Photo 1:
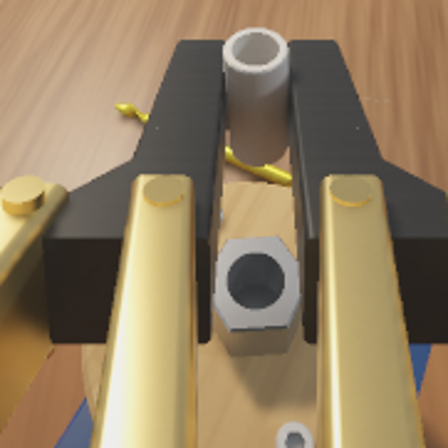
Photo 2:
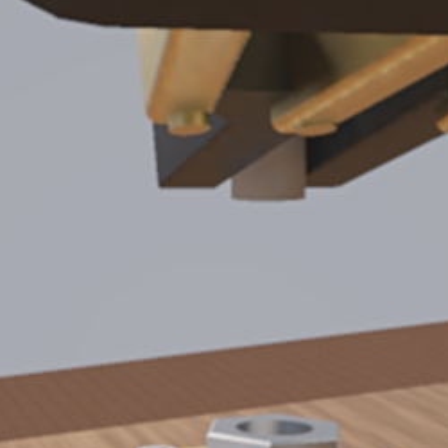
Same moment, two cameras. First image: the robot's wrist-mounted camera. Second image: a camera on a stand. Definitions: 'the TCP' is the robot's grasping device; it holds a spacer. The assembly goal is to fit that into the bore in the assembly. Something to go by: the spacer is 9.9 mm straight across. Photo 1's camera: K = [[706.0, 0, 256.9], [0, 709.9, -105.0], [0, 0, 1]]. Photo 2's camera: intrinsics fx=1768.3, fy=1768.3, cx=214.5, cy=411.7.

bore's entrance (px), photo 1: (255, 280)
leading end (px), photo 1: (258, 141)
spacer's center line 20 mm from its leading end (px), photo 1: (255, 51)
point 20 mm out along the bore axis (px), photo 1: (255, 209)
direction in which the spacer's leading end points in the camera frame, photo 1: [0.03, 0.86, 0.51]
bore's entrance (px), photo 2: (274, 427)
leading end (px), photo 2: (268, 198)
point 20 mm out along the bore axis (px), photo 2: (278, 279)
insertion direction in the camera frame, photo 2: [-0.02, 0.98, 0.19]
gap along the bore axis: 3.0 cm
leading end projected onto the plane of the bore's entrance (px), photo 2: (263, 419)
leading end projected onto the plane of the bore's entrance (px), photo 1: (258, 252)

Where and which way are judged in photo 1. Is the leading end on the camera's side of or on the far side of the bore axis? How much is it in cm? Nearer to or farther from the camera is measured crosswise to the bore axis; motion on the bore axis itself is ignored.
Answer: far side, 0.5 cm

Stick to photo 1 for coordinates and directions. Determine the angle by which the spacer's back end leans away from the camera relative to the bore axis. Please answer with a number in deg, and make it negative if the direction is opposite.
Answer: 0

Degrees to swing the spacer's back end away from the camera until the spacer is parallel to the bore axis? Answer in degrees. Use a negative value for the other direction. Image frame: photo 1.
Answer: 0

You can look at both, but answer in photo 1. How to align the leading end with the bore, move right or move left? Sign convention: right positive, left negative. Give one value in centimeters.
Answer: -0.1

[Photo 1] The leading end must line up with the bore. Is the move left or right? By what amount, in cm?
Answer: left, 0.1 cm
